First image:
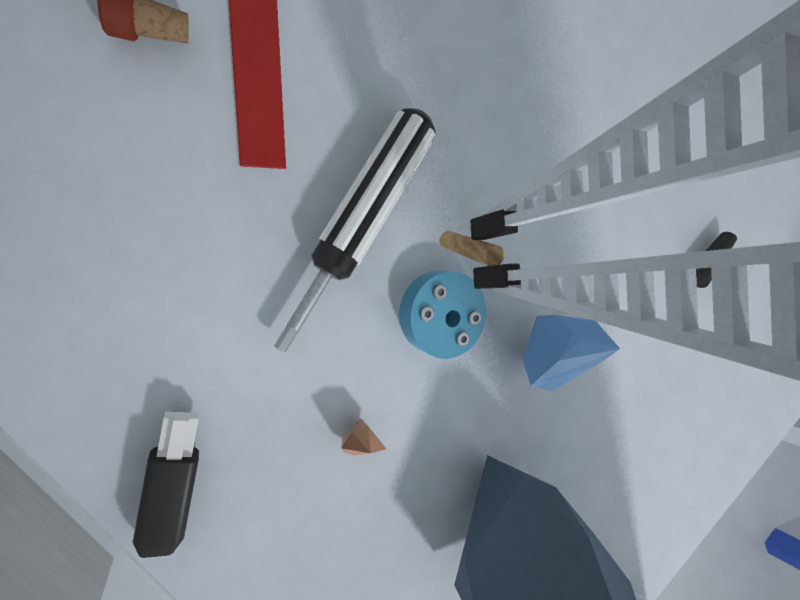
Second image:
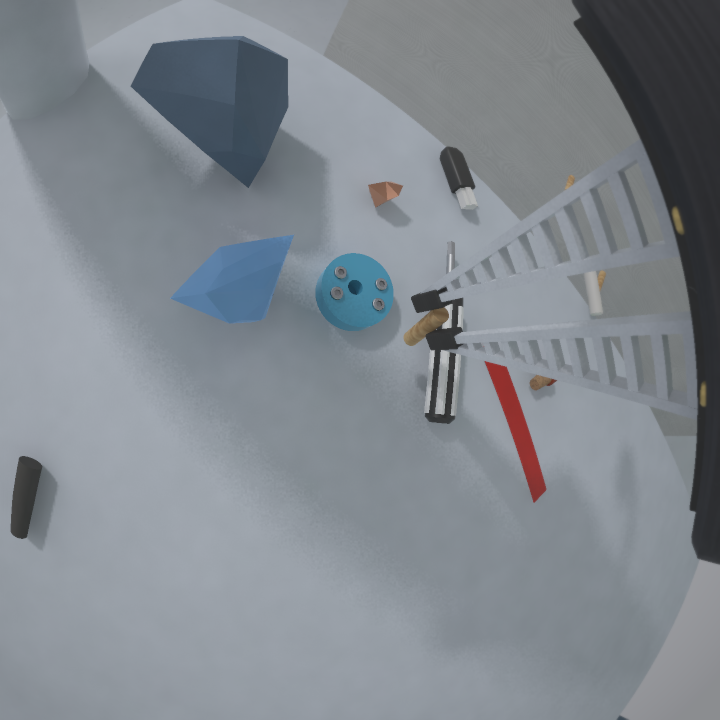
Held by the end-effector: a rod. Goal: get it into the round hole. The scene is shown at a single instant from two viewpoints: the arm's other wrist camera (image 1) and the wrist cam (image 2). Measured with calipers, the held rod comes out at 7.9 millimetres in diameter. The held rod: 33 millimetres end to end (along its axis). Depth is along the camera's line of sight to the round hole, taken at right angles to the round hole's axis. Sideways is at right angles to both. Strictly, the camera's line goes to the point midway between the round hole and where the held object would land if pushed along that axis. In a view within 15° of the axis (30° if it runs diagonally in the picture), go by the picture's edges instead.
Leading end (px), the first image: (447, 240)
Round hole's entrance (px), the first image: (452, 318)
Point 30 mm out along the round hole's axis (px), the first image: (492, 329)
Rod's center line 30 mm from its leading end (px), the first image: (490, 254)
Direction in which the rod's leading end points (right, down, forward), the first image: [-0.41, -0.30, 0.86]
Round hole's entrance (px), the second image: (355, 287)
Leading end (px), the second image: (410, 338)
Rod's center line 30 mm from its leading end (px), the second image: (437, 316)
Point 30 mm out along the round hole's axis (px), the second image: (379, 268)
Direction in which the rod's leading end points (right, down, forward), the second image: [-0.28, 0.28, 0.92]
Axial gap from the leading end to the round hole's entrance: 12.2 mm
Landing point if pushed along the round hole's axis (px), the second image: (399, 342)
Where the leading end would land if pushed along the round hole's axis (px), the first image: (433, 240)
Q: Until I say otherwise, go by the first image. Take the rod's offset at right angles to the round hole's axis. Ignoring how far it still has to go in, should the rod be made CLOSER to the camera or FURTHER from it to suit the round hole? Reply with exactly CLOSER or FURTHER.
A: FURTHER
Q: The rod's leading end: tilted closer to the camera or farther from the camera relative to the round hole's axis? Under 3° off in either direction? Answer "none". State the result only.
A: none
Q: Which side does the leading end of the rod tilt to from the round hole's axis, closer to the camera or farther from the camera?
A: Closer
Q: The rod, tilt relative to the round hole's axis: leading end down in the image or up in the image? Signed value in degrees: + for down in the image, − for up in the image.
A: -11
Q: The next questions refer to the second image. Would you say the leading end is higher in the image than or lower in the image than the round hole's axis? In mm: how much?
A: Lower, 37.1 mm
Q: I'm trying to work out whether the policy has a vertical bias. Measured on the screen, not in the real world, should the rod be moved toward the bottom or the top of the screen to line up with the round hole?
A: Top
